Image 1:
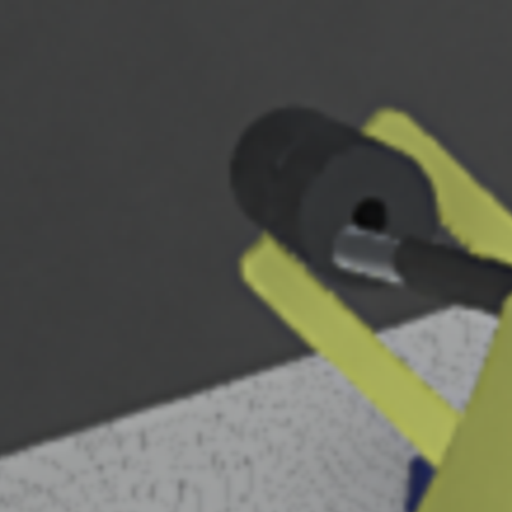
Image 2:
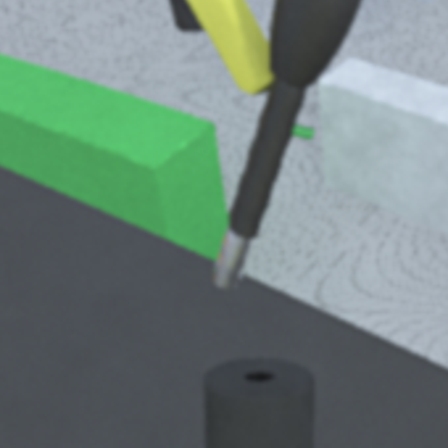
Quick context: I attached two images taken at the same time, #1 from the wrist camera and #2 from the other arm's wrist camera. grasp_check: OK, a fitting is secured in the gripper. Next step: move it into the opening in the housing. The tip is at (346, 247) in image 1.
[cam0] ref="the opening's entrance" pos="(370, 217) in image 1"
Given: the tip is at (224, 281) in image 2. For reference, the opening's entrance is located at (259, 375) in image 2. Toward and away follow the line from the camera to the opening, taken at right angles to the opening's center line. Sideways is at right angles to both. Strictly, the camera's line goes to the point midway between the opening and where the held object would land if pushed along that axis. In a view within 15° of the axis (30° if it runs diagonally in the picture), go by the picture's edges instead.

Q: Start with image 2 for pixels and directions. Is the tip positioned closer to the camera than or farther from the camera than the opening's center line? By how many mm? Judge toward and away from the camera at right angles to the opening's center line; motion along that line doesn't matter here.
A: 5.0 mm farther
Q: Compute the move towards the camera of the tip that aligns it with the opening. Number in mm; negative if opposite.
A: 5.0
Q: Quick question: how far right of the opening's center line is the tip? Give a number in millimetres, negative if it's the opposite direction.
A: -4.9
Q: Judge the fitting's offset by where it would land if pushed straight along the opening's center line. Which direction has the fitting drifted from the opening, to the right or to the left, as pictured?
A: It has drifted to the left.
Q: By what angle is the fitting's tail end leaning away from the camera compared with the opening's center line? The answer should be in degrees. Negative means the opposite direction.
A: -19
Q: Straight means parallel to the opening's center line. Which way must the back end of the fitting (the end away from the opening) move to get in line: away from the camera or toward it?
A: Away from the camera
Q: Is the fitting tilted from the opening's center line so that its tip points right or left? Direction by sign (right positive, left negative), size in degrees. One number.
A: -16
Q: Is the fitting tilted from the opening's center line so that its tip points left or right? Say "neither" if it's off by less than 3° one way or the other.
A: left
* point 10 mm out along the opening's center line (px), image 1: (403, 236)
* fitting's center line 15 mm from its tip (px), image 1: (456, 277)
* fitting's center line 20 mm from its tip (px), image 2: (263, 161)
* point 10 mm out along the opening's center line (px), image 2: (259, 309)
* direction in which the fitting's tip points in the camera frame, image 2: [-0.28, 0.74, 0.61]
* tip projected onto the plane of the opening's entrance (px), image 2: (225, 363)
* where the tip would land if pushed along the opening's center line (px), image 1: (308, 221)
